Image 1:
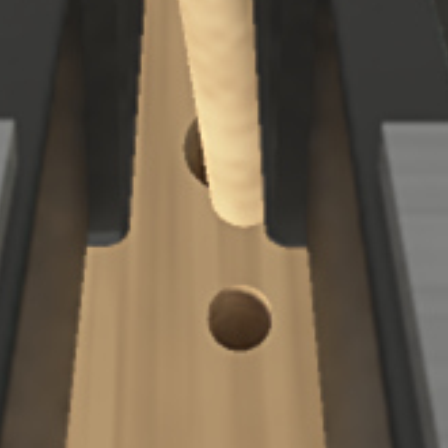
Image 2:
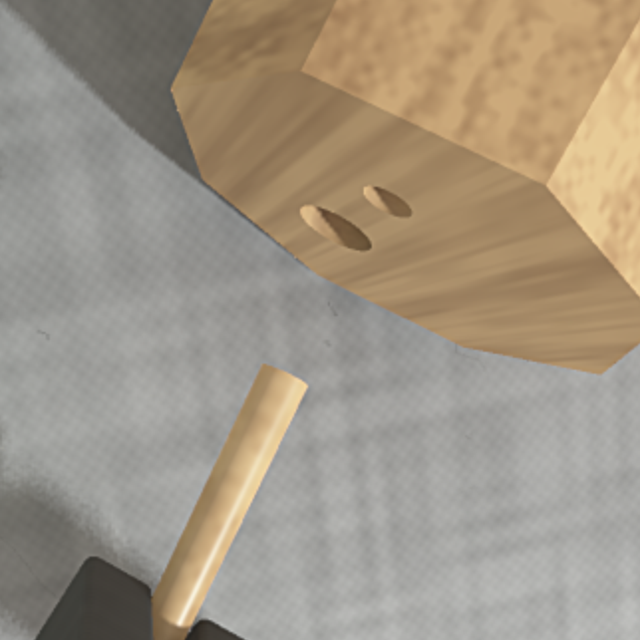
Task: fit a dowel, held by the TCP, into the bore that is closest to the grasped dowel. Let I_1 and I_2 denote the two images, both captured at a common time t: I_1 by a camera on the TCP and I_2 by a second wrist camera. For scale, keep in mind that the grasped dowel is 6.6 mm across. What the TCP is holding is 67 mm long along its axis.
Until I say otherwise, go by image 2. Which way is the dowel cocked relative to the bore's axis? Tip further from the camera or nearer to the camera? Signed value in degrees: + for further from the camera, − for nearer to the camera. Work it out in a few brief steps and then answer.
If it were straight, the dowel would be seen about 81° from end-on
It's seen about 84° from end-on
Its rear end leans 84 - 81 = 3° further from the camera, so its tip points nearer to the camera
So: -3
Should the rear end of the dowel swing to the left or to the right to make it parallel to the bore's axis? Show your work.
Tip at [284, 375]
30 mm back along its center line: [184, 584]
If it were straight, that would be at [175, 581]
The difference has a component of 9.5 px to the right
At about 7.39 px/mm, that's 9.5 / 7.39 = 1.3 mm
Its rear end leans asin(1.3 / 30) = 2° that way, so its tip points to the left
So: left
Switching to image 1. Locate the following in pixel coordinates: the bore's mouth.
[239, 317]
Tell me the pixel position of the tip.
[245, 192]
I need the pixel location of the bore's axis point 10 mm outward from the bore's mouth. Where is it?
[237, 269]
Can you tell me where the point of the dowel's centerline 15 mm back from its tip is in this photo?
[232, 95]
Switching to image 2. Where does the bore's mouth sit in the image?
[387, 202]
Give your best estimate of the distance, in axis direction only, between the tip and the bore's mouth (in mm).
23.7
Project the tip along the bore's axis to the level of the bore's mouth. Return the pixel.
[379, 197]
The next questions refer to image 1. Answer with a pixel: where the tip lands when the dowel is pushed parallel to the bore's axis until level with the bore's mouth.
[250, 313]
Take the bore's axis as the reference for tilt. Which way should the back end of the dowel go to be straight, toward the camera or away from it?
Toward the camera, by 2°.
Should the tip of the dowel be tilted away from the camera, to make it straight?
Yes
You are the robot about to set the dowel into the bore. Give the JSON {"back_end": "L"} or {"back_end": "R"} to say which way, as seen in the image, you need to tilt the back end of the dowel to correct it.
{"back_end": "R"}
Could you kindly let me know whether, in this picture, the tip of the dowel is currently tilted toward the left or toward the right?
The tip is tilted toward the right.
